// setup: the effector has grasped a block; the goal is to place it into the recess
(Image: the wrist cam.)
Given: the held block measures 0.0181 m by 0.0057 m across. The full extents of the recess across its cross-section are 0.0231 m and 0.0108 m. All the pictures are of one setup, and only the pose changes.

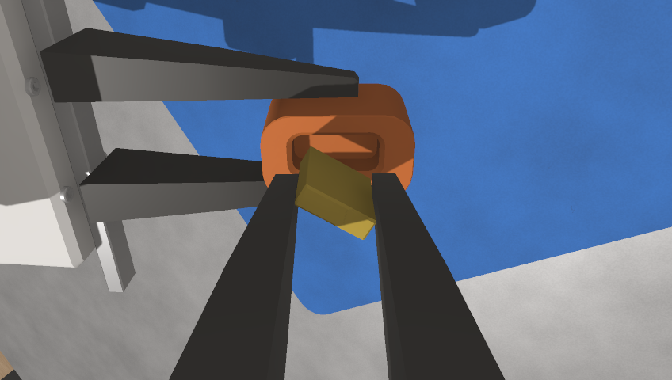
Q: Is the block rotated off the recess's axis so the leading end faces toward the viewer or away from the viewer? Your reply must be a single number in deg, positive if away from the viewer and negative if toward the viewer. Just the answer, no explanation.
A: 6
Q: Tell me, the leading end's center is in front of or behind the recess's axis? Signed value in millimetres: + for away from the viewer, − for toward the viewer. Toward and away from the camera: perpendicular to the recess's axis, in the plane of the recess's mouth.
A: 2.5
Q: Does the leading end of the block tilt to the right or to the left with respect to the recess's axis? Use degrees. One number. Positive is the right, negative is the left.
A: 0
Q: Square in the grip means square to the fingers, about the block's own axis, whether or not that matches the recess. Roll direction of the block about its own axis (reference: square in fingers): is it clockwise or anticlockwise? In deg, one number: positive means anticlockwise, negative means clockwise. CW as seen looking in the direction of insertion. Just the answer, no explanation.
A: -31
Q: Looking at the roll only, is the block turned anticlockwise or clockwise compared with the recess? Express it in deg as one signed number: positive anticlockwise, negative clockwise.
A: -31

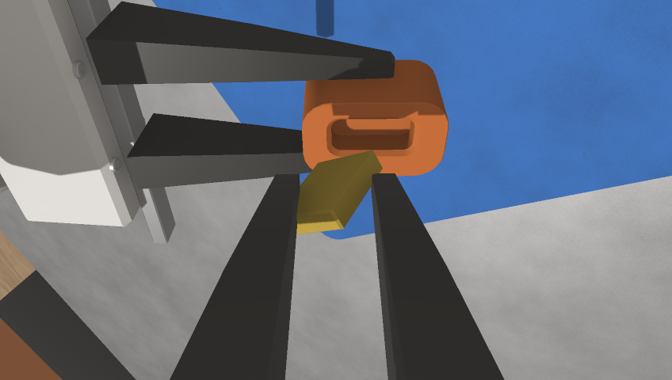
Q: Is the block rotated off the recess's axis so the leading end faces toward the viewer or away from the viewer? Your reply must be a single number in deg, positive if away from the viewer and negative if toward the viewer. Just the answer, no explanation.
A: 3
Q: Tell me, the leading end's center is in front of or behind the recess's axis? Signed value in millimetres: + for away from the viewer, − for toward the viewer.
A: -2.4
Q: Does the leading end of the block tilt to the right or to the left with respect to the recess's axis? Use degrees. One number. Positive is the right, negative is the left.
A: 26
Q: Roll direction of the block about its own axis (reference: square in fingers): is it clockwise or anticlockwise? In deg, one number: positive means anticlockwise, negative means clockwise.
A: 31
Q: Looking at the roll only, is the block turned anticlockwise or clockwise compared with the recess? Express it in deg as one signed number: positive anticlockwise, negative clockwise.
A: 31

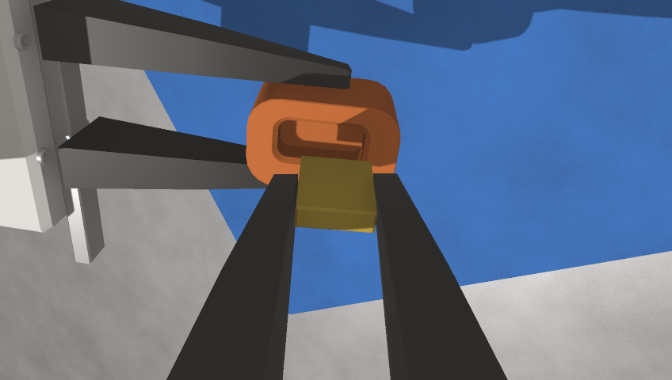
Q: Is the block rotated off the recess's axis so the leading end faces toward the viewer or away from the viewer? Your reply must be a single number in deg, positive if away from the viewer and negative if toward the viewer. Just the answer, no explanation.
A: -2
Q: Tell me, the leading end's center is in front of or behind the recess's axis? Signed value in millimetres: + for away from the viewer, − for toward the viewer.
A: 3.9
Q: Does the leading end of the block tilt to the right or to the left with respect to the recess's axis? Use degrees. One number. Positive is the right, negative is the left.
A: -1
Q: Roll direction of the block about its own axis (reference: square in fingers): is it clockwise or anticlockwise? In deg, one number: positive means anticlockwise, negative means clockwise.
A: -6
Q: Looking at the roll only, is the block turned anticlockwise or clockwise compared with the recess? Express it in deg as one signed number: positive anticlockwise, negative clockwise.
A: 0

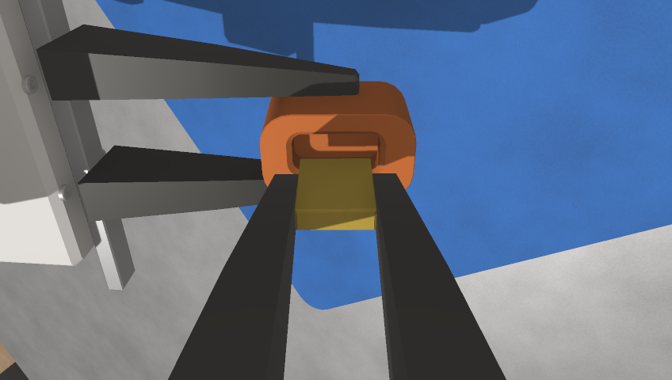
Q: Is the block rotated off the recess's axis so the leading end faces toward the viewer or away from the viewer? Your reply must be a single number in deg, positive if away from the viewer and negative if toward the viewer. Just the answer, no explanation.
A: 0
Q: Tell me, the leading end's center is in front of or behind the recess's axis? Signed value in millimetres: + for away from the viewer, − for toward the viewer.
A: 2.4
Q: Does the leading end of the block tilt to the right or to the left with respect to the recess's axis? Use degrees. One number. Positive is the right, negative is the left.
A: 0
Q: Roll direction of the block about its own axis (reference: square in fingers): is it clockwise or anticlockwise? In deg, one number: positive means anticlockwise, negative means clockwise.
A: 0
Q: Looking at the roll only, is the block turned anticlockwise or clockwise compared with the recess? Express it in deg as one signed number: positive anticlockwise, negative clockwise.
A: 0

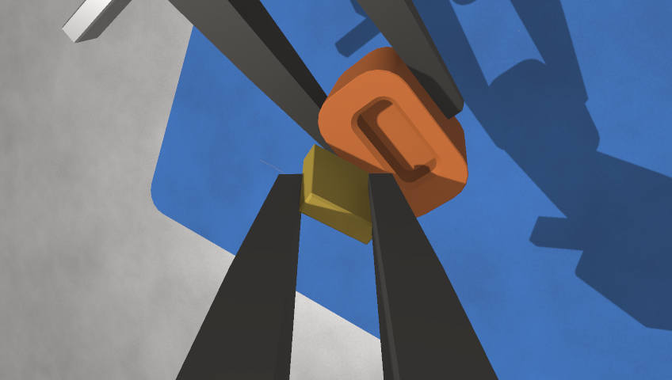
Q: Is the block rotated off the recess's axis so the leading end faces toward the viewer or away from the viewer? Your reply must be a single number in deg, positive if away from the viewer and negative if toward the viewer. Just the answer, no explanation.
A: -1
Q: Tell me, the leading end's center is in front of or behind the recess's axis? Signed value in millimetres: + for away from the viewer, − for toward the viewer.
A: 9.8
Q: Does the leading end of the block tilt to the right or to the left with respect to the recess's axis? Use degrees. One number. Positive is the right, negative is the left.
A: -11
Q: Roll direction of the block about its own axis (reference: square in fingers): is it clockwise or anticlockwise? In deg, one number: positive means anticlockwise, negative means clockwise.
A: -32
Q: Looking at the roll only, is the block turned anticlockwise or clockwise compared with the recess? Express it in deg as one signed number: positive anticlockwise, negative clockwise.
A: 19

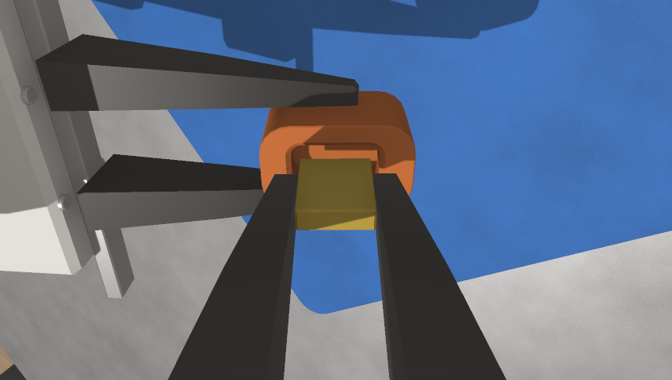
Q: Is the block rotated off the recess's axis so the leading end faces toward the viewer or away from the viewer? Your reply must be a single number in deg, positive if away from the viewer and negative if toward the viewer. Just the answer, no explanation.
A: 0
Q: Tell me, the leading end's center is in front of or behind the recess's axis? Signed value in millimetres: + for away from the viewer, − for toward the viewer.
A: 0.0
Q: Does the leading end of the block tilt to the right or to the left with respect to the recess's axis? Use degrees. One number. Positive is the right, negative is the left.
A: 0
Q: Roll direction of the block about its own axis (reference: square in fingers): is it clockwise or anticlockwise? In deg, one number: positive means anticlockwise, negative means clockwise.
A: 0
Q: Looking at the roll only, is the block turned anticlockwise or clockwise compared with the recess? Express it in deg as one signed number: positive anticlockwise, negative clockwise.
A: 0

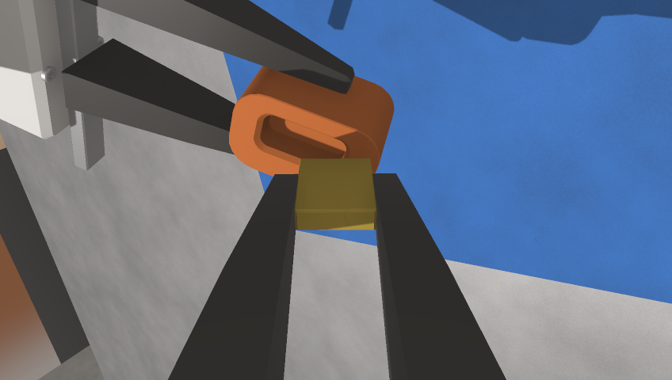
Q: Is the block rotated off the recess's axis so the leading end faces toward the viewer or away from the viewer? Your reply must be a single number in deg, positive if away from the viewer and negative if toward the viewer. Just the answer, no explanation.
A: 14
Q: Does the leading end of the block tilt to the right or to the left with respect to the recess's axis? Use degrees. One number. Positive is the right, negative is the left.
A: -10
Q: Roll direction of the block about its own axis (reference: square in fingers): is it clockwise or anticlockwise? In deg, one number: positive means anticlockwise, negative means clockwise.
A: 0
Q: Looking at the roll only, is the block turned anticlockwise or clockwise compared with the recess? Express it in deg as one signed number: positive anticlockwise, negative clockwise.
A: 17

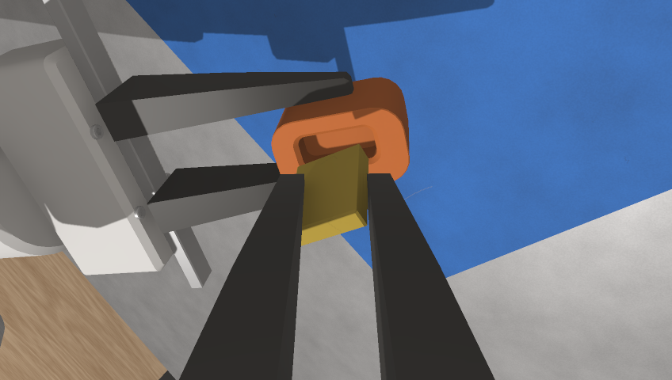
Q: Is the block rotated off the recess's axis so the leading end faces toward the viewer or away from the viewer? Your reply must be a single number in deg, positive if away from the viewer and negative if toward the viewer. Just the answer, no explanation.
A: -9
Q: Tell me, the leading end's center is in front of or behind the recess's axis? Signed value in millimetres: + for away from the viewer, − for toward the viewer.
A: -7.9
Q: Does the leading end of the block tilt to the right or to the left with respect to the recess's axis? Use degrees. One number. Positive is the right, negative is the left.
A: -4
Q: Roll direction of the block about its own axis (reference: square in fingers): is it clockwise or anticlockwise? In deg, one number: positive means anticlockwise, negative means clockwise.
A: 28
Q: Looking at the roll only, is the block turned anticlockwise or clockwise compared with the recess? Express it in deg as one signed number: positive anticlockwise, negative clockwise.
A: 13
